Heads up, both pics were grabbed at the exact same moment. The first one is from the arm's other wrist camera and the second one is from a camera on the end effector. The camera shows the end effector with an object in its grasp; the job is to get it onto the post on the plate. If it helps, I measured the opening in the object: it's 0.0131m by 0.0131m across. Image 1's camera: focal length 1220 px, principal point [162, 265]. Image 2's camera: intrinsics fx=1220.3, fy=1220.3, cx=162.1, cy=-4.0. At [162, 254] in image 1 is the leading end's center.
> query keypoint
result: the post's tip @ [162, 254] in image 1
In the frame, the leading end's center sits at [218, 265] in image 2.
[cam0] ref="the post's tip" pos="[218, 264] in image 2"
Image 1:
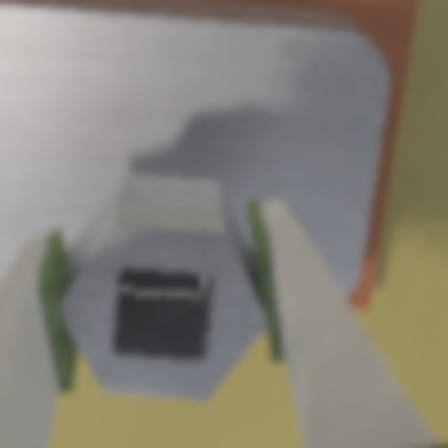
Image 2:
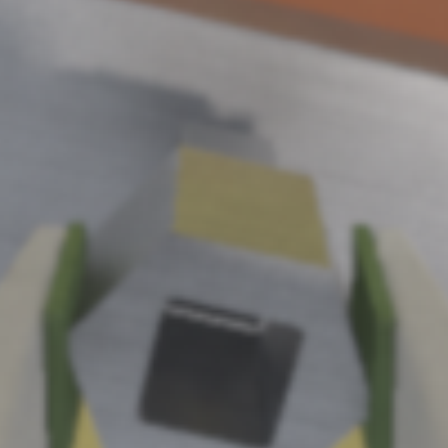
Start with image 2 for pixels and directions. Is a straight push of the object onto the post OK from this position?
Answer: Yes. It's lined up and straight, so guide it straight on.

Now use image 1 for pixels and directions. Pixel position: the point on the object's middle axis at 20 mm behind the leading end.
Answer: [162, 307]

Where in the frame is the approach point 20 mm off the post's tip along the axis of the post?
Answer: [163, 306]

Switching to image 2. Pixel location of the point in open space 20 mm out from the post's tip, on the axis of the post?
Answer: [218, 358]

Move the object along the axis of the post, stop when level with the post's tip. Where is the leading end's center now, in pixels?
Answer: [218, 264]

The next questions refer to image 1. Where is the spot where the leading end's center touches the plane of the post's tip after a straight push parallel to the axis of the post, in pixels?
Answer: [162, 254]
